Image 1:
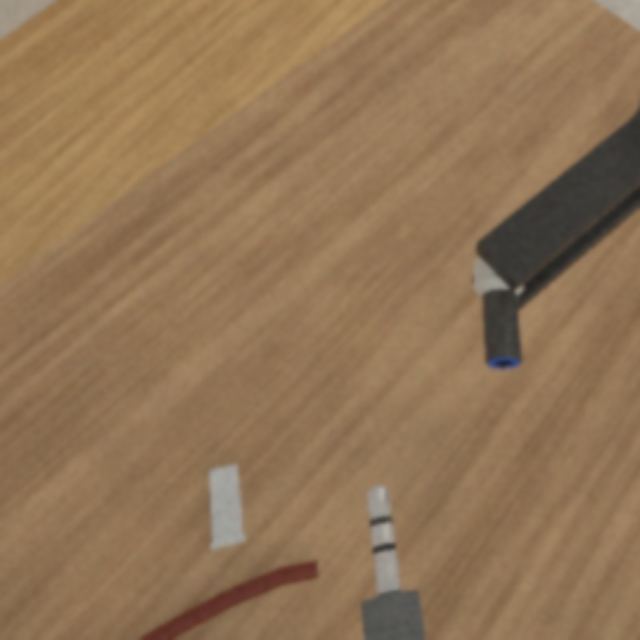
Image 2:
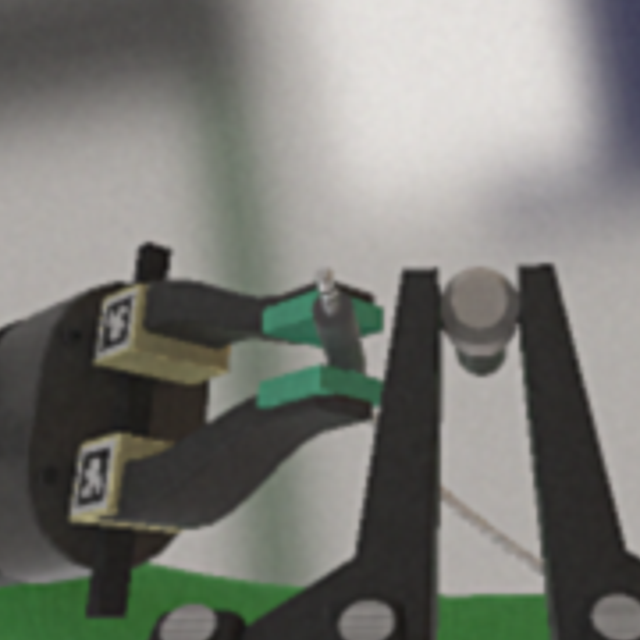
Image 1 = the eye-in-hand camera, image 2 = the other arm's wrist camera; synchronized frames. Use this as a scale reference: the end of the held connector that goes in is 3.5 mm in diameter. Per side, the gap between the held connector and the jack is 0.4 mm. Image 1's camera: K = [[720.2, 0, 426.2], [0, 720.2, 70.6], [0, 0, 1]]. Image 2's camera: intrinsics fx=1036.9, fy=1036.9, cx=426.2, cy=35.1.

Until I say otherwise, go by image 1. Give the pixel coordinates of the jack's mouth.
(503, 363)
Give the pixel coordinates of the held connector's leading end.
(377, 487)
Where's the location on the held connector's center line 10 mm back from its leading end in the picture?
(385, 563)
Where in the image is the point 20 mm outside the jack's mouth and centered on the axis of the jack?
(511, 468)
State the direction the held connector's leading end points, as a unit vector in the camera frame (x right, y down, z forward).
[-0.18, -0.75, 0.63]
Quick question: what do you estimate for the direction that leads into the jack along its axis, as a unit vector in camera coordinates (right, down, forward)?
[0.00, -0.76, 0.65]
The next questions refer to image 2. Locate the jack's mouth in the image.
(481, 351)
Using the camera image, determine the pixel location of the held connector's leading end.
(323, 273)
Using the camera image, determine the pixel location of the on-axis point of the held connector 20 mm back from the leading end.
(336, 322)
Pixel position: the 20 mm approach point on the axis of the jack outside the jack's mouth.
(482, 384)
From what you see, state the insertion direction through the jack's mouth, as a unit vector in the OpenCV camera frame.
[-0.06, -0.54, -0.84]
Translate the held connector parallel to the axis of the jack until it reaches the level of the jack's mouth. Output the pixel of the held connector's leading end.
(299, 214)
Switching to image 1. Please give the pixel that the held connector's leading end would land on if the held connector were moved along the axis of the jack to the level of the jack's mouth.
(384, 307)
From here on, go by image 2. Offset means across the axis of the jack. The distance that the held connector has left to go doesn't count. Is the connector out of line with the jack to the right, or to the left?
left
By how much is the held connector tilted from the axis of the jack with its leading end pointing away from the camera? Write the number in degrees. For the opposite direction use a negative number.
10
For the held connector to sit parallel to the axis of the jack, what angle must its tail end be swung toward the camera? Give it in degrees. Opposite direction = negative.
-10
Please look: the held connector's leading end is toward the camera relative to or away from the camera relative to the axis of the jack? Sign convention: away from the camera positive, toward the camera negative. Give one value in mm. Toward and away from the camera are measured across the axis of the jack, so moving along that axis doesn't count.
30.9
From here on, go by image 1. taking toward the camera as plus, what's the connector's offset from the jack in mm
+30.8 mm
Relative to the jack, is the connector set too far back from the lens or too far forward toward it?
Too far forward toward the lens, 30.8 mm.
